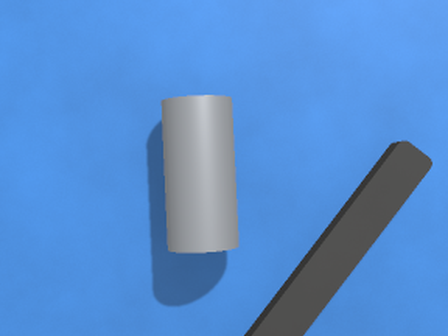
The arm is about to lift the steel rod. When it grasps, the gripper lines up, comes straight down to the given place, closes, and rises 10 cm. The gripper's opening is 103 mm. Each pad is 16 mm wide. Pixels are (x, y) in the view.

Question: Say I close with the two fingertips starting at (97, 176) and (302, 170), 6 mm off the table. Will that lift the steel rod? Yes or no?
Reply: Yes
